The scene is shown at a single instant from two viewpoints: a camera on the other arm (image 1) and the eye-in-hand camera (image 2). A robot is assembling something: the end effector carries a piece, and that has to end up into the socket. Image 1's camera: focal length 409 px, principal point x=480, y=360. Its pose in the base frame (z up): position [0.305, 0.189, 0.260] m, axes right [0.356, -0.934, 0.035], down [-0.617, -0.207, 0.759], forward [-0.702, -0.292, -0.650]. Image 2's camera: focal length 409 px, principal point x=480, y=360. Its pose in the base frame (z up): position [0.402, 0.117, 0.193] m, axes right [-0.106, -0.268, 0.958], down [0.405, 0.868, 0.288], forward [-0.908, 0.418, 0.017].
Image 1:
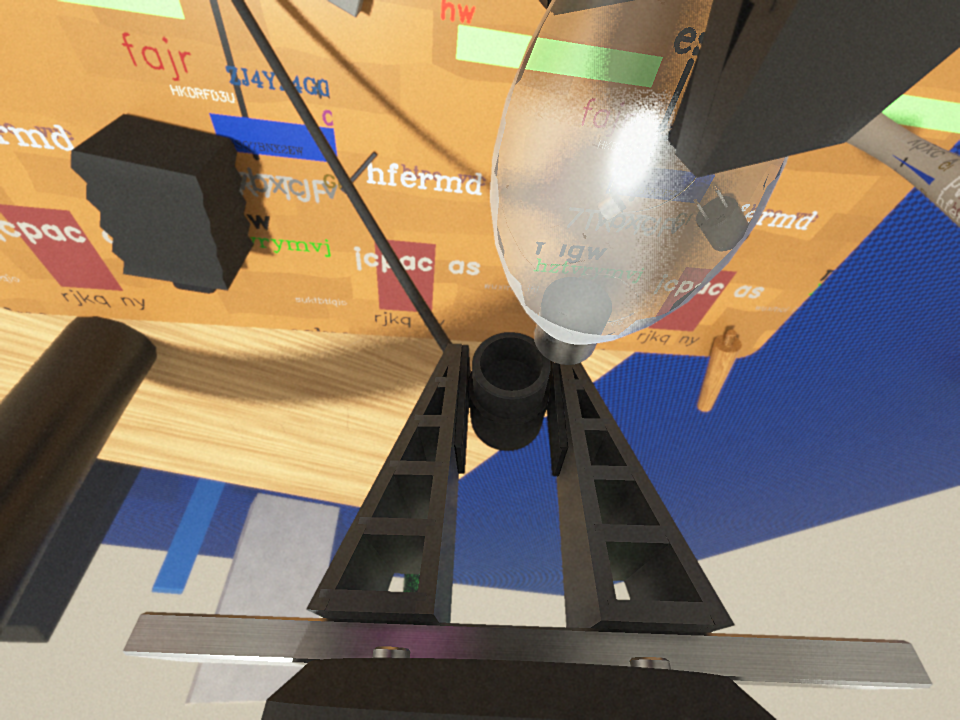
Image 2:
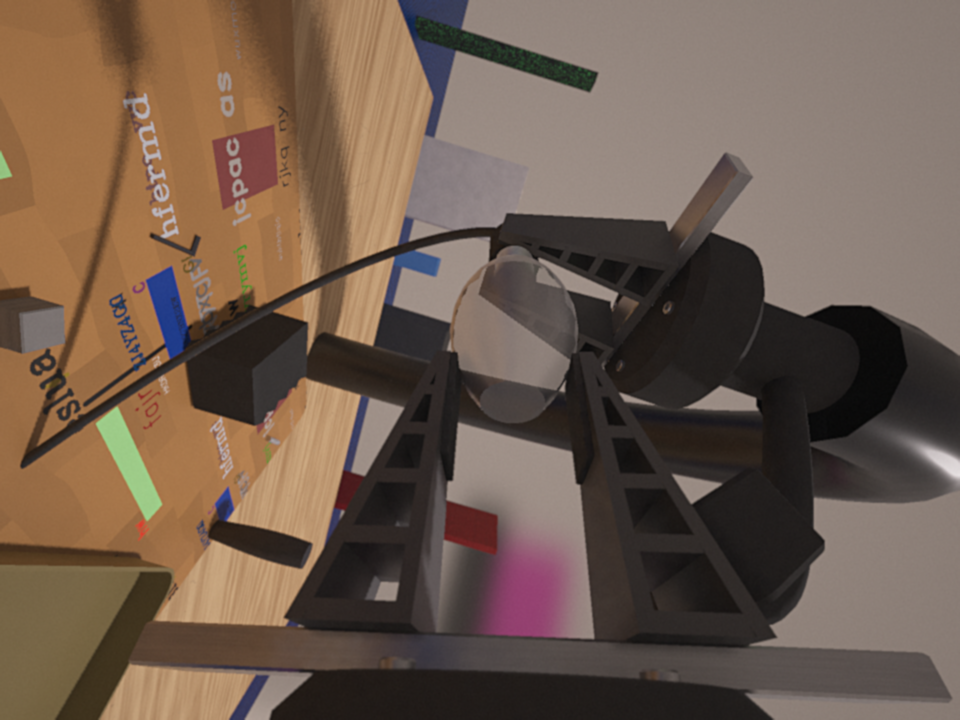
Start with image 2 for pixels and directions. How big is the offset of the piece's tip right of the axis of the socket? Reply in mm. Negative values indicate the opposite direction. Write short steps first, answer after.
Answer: Tip at x=514, y=262, socket at x=513, y=283
Gap along the axis ≈ 3.5 mm
Pushed straight in, it lands at x=514, y=256
Its miss has a component of 0.6 px right
Scale that way ≈ 2.61 px/mm
Offset = 0.6 / 2.61 = 0.2 mm
Final answer: 0.2
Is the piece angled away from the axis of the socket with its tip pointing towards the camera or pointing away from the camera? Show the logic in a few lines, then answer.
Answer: If it were straight, the piece would be seen about 34° from end-on
It's seen about 31° from end-on
Its back end leans 34 - 31 = 3° towards the camera, so its tip points away from the camera
Final answer: Away
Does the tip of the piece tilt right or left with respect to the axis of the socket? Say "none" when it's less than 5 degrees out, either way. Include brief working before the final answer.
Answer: Tip at x=514, y=262
50 mm back along its center line: x=512, y=355
If it were straight, that would be at x=515, y=363
The difference has a component of 2.5 px left
At about 3.55 px/mm, that's 2.5 / 3.55 = 0.7 mm
Its back end leans asin(0.7 / 50) = 1° that way, so its tip points right
Final answer: none
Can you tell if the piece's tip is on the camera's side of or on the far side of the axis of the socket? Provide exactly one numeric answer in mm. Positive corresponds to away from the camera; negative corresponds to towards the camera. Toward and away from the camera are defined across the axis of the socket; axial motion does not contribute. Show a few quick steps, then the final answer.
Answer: Image 2: tip at x=514, y=262, socket at x=513, y=283
Image 1: tip at x=563, y=340, socket at x=511, y=363
Let g be the gap along the axis, d the offset away from image 2's camera, and s the offset to the right in image 2
s ≈ 0.2 mm
In image 2 it looks -7.8 mm out along the axis: 0.61 g + 0.8 d = -7.8
In image 1 it looks 6.1 mm out along the axis: 0.52 g - 0.36 d - 0.78 s = 6.1
Solving: g = 3.5 mm, d = -12.4 mm
Final answer: -12.4
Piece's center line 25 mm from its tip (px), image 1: x=593, y=256
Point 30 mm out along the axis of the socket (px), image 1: x=519, y=269
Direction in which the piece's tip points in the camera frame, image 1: [-0.04, 0.55, 0.83]
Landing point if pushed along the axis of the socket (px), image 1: x=561, y=348
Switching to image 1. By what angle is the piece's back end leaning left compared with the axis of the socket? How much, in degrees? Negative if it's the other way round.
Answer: -3
